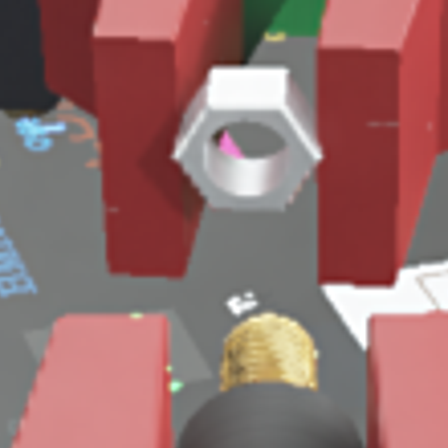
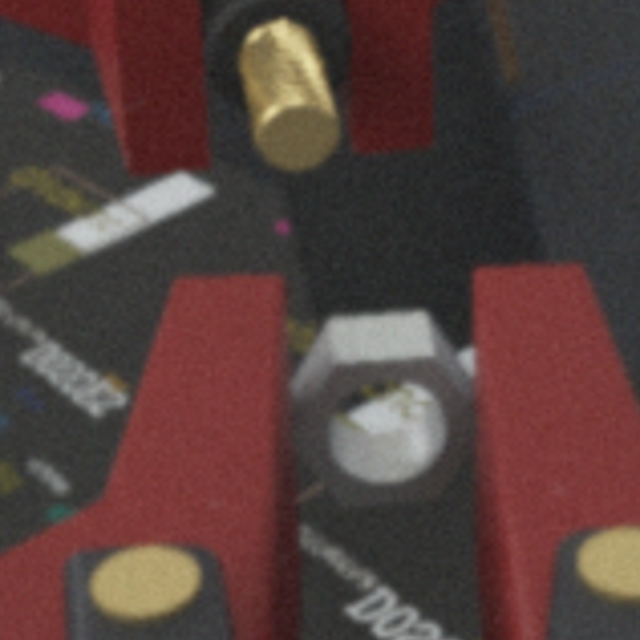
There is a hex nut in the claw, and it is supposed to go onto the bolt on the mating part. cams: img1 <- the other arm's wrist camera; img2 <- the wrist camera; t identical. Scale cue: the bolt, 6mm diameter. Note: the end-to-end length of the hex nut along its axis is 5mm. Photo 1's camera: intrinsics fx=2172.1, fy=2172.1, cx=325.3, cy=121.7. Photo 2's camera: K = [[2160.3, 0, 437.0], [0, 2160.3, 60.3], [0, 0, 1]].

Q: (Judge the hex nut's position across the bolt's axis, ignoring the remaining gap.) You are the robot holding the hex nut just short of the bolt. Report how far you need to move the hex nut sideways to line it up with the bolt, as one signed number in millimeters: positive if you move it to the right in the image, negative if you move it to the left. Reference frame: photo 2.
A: -1.4 mm

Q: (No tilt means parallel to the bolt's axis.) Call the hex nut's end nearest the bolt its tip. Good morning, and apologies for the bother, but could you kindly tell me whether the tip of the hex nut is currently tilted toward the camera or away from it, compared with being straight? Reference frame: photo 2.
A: Away

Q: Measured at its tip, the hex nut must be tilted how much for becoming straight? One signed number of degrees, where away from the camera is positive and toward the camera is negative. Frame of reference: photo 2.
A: -7°
